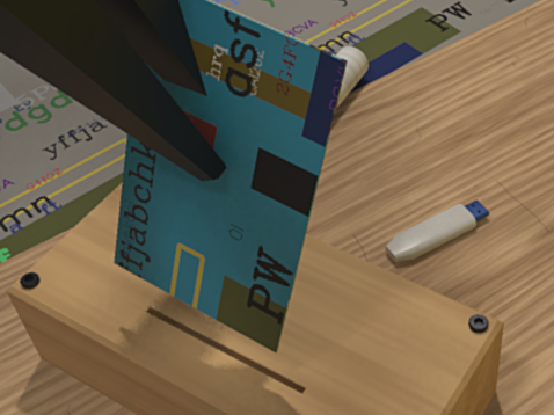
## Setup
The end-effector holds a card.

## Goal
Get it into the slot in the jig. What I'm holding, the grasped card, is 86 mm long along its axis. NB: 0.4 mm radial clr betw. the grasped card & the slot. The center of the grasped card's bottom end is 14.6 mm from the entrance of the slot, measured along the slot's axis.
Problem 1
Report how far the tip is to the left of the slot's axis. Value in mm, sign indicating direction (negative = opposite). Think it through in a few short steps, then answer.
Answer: Tip at [193, 306], slot at [222, 348]
Gap along the axis ≈ 14.6 mm
Pushed straight in, it lands at [202, 337]
Its miss has a component of 16.9 px to the left
Scale that way ≈ 3.63 px/mm
Offset = 16.9 / 3.63 = 4.7 mm
Final answer: 4.7
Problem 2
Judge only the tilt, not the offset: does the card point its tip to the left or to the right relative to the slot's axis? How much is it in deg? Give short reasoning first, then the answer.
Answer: Tip at [193, 306]
50 mm back along its center line: [219, 151]
If it were straight, that would be at [156, 177]
The difference has a component of 68.5 px to the right
At about 4.28 px/mm, that's 68.5 / 4.28 = 16.0 mm
Its top leans asin(16.0 / 50) = 19° that way, so its tip points to the left
Final answer: Left, 19 degrees
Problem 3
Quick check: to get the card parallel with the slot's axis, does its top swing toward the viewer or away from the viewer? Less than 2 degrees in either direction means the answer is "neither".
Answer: Toward
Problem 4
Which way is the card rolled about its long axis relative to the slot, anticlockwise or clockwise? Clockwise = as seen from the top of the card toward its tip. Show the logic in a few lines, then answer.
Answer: Across its tip, its midline runs from [118, 265] to [272, 350]
Matched to the slot, that would run from [121, 263] to [270, 352]
So it's rolled about 3° anticlockwise
Final answer: Anticlockwise
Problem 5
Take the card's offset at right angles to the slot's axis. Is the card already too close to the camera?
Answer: No
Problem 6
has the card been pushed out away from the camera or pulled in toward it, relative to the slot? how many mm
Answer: pushed out away from the camera, 5.5 mm
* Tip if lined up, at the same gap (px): [214, 317]
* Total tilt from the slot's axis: 20 degrees
